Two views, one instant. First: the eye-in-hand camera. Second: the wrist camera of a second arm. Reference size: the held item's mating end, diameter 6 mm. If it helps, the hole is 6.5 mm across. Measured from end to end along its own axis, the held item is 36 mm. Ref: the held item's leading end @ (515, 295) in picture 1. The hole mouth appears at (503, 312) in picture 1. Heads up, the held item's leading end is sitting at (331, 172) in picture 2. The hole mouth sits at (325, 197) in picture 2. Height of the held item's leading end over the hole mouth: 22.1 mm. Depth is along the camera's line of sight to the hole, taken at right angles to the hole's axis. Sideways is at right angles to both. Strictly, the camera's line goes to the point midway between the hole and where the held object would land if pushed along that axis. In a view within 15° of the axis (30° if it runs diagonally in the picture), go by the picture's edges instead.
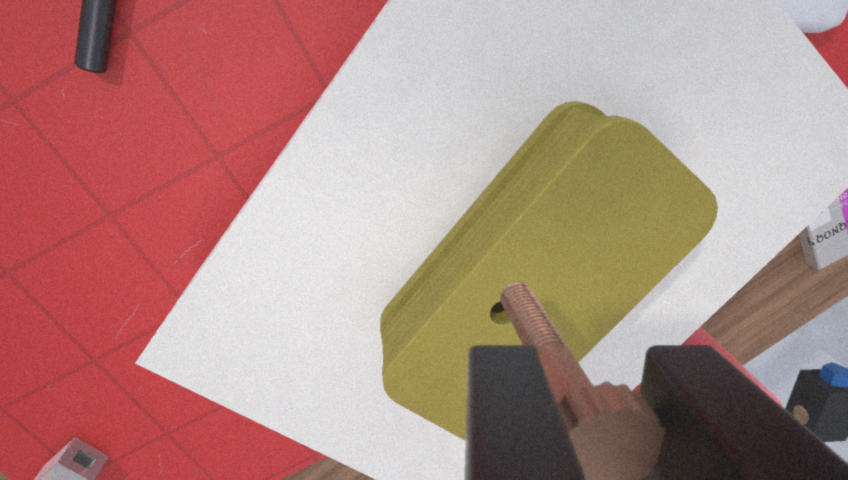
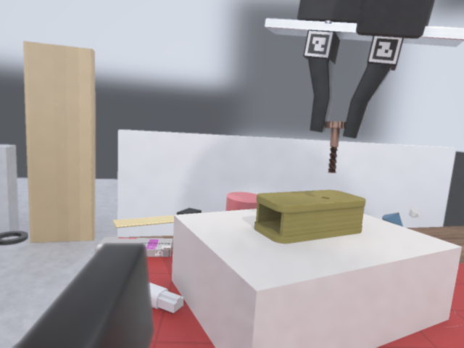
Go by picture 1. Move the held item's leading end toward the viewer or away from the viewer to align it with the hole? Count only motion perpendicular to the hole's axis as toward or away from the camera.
Away

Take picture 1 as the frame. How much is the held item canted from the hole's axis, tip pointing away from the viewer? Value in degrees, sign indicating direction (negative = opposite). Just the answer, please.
-3

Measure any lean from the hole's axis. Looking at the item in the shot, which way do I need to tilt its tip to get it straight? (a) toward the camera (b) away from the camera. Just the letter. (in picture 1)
b
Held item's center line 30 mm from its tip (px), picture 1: (587, 419)
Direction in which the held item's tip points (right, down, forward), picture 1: [-0.14, -0.42, 0.90]
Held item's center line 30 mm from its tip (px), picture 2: (335, 130)
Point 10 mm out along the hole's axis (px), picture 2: (327, 185)
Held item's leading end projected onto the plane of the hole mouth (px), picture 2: (328, 203)
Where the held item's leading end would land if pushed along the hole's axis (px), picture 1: (488, 245)
